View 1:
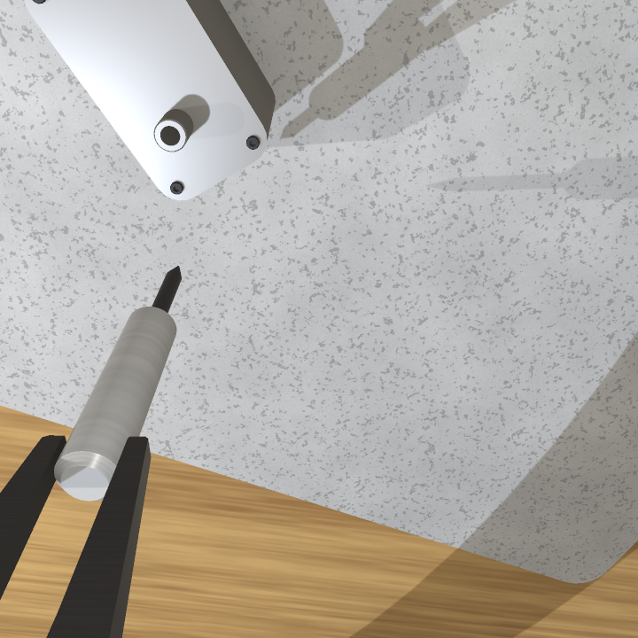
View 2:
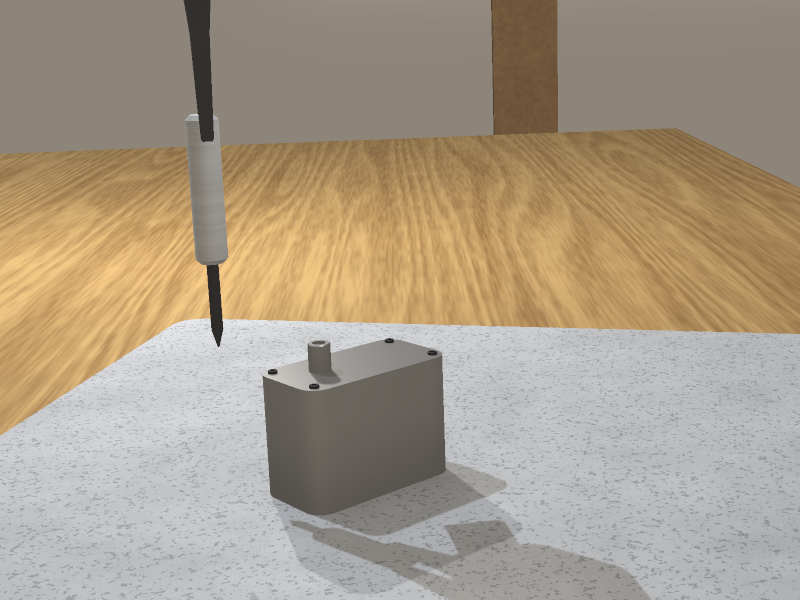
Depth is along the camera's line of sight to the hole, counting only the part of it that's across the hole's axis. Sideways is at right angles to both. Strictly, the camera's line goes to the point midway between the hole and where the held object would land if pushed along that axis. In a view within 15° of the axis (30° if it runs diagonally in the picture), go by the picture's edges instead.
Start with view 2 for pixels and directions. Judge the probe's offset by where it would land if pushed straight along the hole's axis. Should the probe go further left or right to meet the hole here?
right

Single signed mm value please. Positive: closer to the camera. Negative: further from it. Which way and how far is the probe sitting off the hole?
0.8
